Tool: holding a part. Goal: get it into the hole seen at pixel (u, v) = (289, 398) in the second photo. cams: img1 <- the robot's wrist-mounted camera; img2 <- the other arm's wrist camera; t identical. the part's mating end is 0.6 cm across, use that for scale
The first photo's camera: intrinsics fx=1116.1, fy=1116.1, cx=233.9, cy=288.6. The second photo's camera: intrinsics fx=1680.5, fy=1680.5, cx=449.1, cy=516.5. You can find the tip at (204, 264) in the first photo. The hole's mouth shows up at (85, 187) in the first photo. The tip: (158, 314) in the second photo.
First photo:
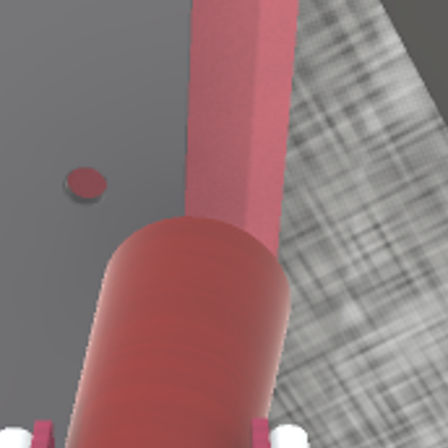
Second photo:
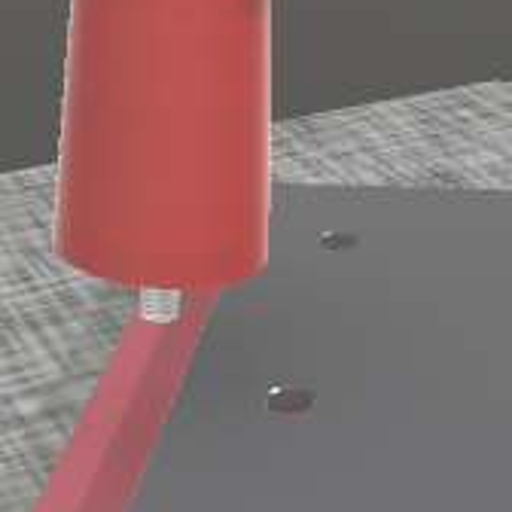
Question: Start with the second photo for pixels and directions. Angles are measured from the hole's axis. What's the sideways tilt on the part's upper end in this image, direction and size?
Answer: Right, 7°
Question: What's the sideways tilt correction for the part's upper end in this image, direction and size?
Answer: Left, 7°
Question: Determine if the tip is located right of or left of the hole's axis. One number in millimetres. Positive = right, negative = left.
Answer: -18
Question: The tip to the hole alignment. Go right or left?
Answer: right
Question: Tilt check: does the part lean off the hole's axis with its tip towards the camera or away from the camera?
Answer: towards
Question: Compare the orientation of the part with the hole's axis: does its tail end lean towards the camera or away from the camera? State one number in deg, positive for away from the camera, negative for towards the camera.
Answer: 2
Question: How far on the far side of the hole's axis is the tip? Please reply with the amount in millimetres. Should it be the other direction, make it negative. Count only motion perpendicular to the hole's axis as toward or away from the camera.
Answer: 15
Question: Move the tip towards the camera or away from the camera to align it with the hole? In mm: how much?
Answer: towards, 15 mm
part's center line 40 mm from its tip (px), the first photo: (172, 408)
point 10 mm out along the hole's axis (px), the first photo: (80, 212)
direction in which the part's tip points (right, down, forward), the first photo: [0.09, -0.54, 0.83]
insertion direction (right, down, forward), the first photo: [-0.03, -0.50, 0.86]
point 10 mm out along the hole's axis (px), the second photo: (286, 338)
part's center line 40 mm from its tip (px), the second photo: (169, 52)
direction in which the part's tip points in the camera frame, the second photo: [-0.12, 0.85, 0.51]
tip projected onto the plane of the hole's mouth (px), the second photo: (163, 361)
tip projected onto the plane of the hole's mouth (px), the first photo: (204, 243)
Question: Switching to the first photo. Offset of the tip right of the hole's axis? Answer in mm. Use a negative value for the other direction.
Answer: 22
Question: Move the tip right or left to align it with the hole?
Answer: left
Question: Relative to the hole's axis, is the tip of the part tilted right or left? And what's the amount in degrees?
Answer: right, 7 degrees
